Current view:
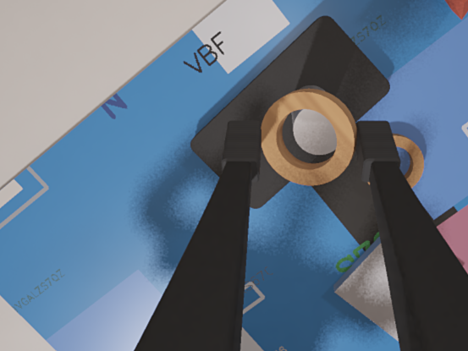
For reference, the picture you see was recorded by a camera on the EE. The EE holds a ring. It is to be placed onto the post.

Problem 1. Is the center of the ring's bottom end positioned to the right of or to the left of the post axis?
left

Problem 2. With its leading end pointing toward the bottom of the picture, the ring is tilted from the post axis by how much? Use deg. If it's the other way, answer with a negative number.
-3

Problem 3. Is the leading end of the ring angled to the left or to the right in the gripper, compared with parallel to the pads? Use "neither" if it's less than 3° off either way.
right

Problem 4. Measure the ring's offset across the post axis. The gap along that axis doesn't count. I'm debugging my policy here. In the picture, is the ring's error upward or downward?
Upward

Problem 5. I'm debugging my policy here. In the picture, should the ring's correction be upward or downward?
Downward

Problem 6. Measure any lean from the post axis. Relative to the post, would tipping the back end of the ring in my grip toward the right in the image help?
Yes

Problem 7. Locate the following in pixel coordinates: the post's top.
[319, 129]

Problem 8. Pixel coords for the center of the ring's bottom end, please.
[310, 134]

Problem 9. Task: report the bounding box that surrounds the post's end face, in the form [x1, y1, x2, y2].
[293, 103, 345, 154]

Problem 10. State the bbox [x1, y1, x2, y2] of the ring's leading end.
[267, 88, 357, 178]

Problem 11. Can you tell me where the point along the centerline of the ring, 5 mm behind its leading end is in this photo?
[307, 138]

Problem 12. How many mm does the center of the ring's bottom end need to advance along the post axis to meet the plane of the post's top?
Can't tell exactly from nearly end-on: about 5 to 24 mm. A side view would help.

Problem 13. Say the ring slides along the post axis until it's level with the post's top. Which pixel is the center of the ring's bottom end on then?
[308, 125]
